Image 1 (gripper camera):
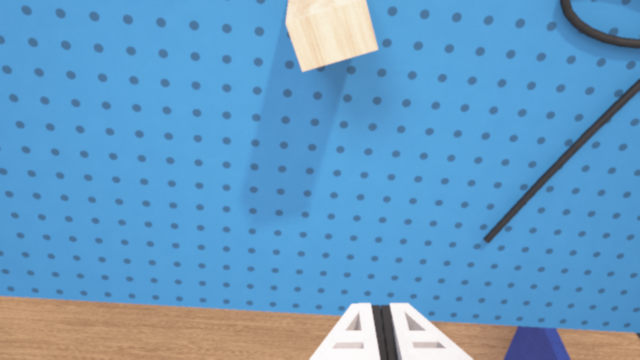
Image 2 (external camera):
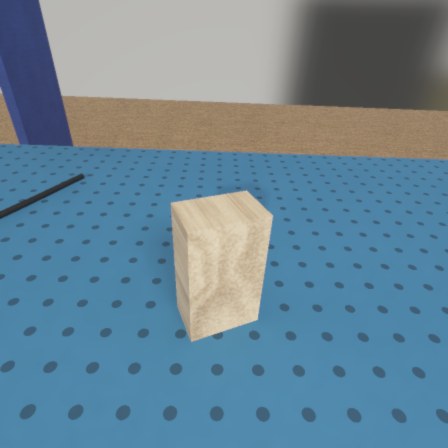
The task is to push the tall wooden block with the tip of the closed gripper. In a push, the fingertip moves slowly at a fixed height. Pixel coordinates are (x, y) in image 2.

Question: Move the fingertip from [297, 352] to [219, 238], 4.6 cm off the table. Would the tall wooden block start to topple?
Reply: Yes
